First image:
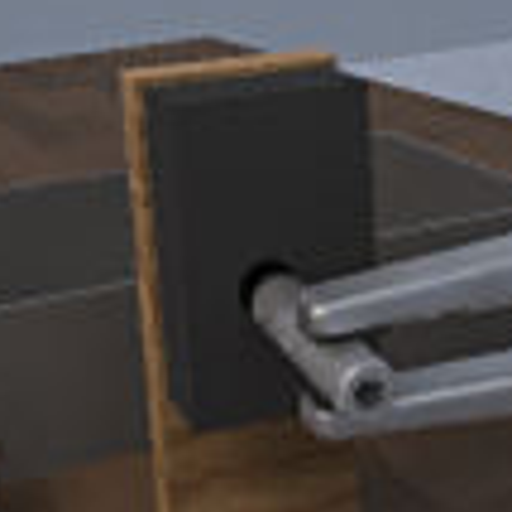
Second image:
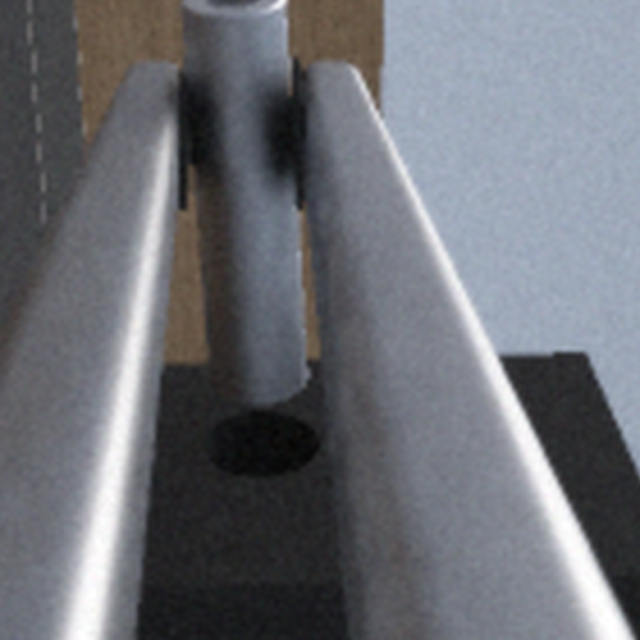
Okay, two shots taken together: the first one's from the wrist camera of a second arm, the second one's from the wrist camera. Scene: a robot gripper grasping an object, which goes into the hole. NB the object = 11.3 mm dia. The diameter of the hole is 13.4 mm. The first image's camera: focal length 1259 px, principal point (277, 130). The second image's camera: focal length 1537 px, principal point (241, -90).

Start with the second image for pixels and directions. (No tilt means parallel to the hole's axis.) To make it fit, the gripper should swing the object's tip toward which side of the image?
Left
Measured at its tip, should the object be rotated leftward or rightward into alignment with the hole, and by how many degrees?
Leftward, 2.1°
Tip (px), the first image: (278, 302)
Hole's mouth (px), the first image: (268, 289)
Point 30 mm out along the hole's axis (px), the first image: (320, 337)
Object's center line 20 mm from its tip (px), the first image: (314, 338)
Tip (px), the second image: (258, 378)
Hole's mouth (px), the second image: (261, 443)
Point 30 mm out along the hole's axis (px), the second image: (255, 202)
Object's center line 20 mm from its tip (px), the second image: (247, 217)
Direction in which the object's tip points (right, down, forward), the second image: [0.06, 0.97, 0.24]
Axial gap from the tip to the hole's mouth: 8.0 mm
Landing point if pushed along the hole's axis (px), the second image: (260, 440)
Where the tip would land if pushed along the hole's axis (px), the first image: (265, 290)
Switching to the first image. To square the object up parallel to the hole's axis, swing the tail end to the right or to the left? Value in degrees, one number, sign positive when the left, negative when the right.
0.7
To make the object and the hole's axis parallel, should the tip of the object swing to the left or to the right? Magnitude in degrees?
0.7 degrees right
